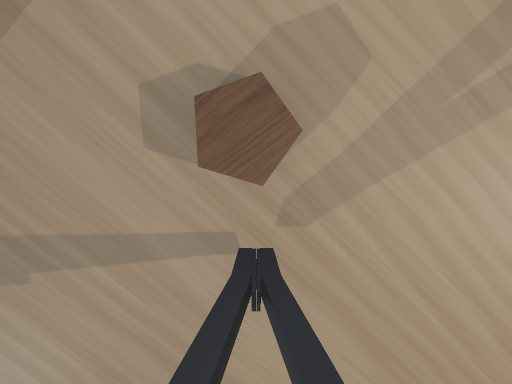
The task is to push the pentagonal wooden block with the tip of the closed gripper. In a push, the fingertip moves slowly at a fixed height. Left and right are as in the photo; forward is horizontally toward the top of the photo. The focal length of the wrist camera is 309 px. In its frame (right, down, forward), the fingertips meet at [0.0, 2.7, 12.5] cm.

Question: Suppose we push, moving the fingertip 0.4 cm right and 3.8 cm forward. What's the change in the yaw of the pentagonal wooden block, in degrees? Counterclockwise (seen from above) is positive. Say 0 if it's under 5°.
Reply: 15

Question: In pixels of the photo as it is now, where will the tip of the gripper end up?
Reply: [265, 163]

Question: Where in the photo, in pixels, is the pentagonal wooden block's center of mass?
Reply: [244, 131]
